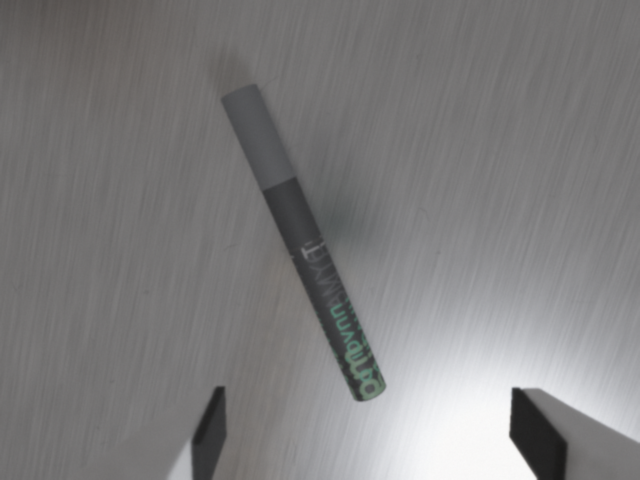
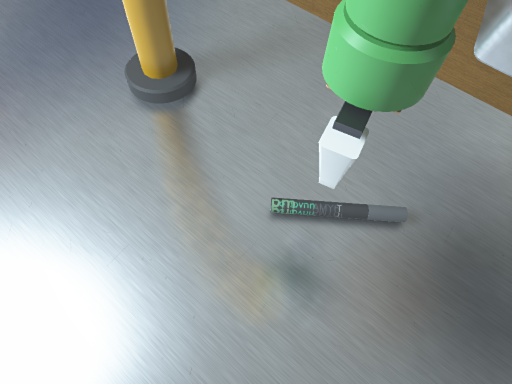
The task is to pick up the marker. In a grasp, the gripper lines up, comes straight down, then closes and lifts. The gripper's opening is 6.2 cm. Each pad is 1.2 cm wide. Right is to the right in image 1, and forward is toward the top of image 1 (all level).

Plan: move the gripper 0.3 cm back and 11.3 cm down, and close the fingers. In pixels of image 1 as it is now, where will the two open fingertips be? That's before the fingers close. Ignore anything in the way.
[273, 291] and [415, 291]

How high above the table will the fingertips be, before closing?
0.6 cm

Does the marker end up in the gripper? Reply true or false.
true

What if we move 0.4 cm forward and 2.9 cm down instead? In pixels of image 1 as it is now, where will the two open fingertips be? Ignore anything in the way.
[246, 345] and [472, 346]

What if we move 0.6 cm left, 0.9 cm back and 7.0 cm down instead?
[247, 338] and [421, 339]

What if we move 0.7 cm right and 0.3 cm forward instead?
[258, 399] and [541, 400]
